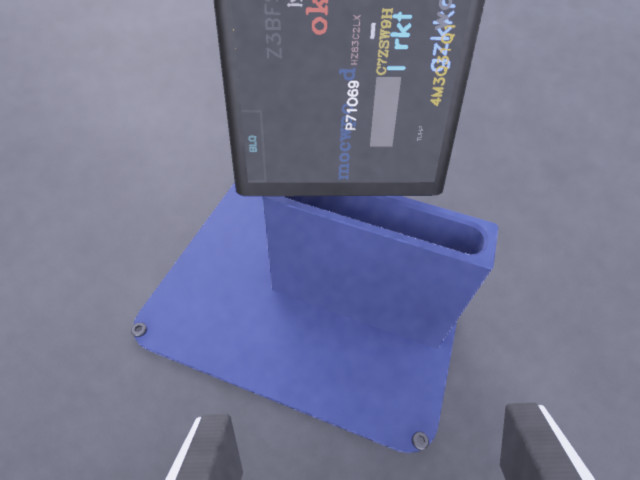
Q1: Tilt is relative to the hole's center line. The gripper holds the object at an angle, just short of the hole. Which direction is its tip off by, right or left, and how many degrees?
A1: Right, 4 degrees
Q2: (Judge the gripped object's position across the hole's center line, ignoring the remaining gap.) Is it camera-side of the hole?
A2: No.
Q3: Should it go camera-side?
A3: Yes.
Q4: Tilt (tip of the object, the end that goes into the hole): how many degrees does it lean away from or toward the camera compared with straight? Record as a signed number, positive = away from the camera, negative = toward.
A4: -16°
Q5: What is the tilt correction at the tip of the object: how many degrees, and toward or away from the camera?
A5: 16° away from the camera
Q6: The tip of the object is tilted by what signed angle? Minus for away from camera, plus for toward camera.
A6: +16°
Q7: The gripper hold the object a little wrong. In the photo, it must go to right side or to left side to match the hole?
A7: Right side
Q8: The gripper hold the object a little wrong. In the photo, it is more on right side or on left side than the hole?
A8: Left side
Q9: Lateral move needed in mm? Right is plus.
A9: 13.4 mm
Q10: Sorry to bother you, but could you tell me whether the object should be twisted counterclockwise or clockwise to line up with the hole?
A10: Clockwise
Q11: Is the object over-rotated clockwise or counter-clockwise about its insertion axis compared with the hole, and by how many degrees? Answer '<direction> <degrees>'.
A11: counter-clockwise 23
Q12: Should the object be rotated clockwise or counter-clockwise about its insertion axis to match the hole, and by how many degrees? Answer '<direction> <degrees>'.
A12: clockwise 23
